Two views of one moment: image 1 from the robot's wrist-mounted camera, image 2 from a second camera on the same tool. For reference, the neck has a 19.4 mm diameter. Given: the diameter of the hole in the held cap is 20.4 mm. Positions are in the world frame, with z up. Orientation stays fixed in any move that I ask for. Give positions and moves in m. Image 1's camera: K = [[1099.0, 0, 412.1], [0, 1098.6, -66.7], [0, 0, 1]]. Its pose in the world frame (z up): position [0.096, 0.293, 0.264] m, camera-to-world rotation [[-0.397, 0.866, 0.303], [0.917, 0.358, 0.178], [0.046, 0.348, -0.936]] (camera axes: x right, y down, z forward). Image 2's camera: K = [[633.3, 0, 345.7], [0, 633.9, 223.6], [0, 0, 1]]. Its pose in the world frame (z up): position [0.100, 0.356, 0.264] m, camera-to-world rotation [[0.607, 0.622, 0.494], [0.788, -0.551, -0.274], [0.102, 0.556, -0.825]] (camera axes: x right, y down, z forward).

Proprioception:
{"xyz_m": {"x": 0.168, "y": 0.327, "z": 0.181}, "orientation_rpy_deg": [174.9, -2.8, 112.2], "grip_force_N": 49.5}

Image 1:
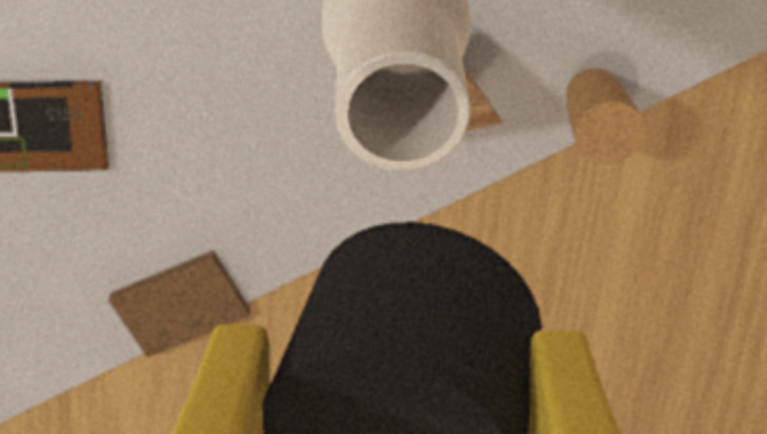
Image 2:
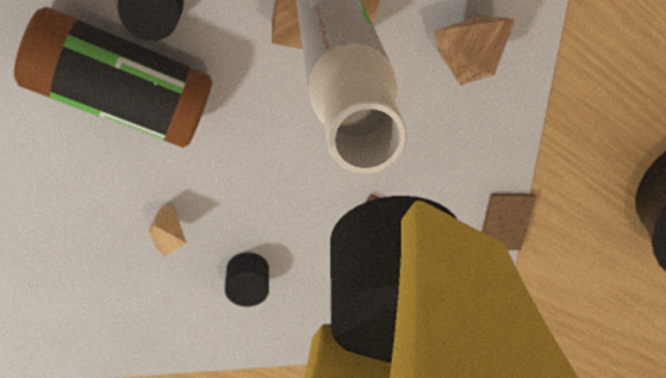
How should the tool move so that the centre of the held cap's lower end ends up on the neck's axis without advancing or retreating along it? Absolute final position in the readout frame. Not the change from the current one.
{"x": 0.169, "y": 0.327, "z": 0.181}
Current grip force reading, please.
49.5 N
